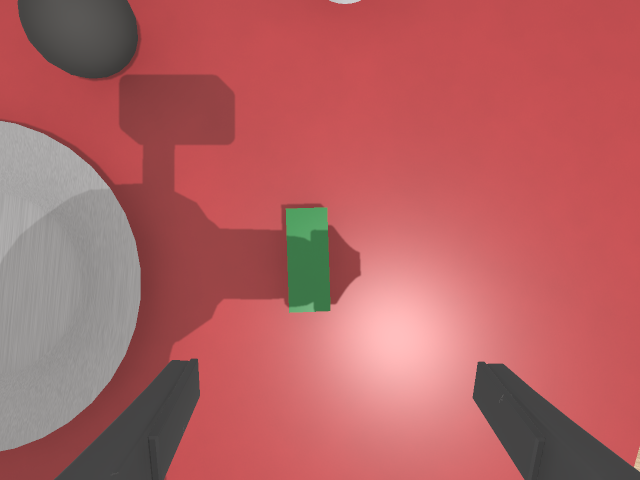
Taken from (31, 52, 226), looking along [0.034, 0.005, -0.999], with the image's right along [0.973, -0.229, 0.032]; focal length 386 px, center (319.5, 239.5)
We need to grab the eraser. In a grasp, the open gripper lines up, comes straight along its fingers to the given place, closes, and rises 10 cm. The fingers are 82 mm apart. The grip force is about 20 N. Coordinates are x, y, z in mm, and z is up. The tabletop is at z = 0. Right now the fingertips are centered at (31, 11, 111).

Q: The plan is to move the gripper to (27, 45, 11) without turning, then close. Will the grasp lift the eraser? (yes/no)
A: yes
